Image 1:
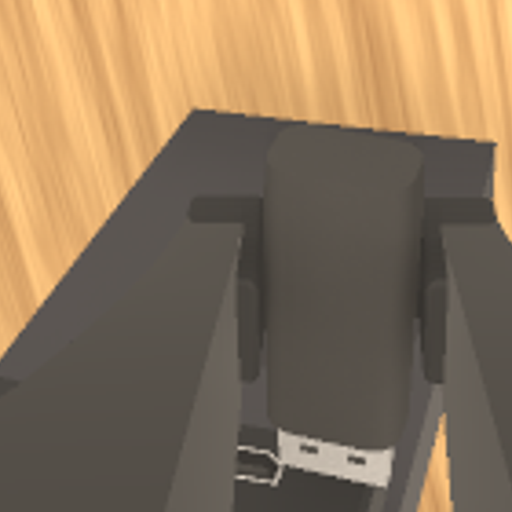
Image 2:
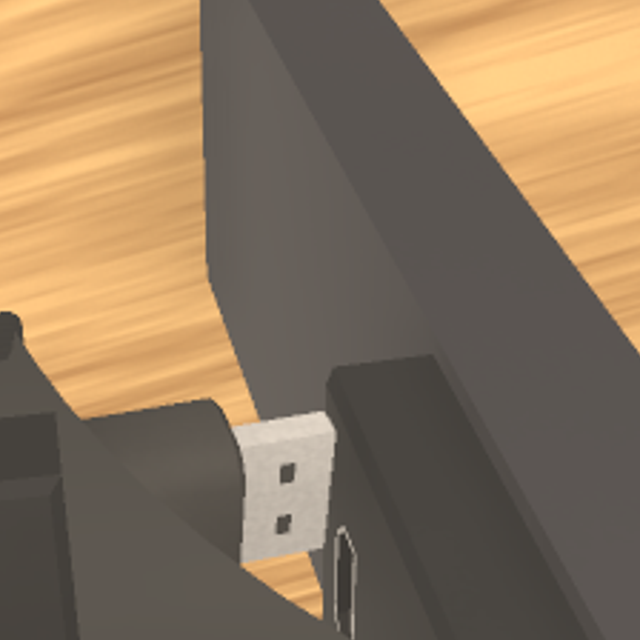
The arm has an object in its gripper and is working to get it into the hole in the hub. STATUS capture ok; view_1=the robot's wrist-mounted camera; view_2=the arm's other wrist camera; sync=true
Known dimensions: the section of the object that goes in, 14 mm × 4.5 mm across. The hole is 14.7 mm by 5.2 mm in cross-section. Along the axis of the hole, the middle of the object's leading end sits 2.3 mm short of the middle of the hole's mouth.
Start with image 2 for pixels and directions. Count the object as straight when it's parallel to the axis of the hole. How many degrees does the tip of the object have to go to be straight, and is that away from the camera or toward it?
6°, toward the camera
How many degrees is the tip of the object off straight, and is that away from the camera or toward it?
6°, away from the camera
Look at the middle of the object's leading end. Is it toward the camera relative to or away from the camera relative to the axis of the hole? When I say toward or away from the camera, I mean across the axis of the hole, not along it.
toward
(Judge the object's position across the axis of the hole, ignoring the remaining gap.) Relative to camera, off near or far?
Near
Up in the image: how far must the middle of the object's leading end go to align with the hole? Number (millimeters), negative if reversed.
-10.9
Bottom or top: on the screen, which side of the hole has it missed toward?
top
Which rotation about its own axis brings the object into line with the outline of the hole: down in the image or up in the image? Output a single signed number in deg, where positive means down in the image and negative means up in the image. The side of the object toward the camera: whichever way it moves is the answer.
-4
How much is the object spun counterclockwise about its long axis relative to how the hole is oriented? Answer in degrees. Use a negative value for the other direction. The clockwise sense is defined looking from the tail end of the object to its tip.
-4
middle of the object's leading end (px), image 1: (337, 464)
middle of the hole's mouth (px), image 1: (225, 459)
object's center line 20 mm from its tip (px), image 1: (339, 352)
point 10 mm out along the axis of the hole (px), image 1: (221, 401)
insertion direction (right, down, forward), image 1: [-0.03, 0.95, 0.32]
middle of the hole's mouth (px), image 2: (344, 594)
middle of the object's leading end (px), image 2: (322, 473)
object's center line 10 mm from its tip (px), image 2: (215, 492)
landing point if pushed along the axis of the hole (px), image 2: (347, 469)
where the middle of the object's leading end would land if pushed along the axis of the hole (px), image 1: (337, 477)
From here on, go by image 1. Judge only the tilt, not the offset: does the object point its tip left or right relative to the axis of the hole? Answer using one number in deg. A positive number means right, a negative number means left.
0
